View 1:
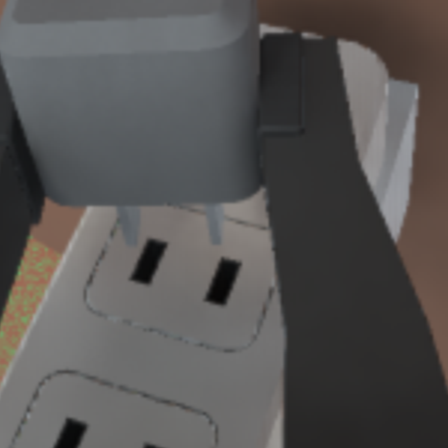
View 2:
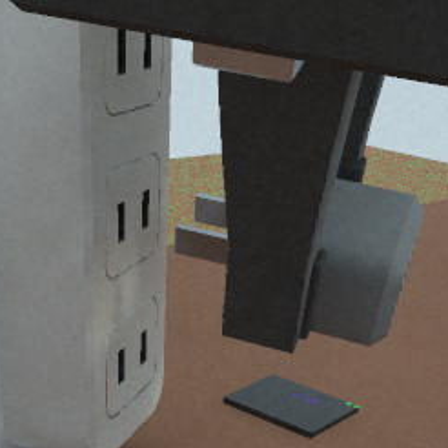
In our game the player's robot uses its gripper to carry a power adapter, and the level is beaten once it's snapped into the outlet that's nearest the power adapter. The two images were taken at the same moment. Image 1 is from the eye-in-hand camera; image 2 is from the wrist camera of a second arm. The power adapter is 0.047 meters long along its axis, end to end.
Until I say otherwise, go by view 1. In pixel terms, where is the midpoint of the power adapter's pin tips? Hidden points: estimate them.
x=175, y=231
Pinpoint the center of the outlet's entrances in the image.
x=185, y=271
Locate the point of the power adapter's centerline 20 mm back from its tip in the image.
x=155, y=138
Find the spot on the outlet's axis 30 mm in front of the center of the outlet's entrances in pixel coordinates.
x=159, y=162
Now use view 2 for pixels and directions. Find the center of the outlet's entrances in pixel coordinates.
x=133, y=215
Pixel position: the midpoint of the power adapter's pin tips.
x=185, y=222
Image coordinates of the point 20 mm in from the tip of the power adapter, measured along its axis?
x=275, y=243
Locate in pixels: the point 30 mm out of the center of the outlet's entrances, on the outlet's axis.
x=266, y=231
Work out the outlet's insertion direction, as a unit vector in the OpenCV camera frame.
[-0.91, -0.20, 0.35]
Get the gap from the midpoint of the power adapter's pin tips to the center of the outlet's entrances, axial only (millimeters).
12.1
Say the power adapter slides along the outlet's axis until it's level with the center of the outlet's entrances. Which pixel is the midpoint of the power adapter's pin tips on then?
x=133, y=215
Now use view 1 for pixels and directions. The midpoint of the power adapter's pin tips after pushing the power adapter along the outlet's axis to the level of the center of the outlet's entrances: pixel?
x=185, y=271
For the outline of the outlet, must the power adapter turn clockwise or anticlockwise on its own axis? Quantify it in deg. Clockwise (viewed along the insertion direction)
17 degrees clockwise
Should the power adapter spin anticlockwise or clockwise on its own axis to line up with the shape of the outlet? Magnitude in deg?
17 degrees clockwise
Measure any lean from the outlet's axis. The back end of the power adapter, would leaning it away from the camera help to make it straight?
No
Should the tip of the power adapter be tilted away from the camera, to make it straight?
Yes
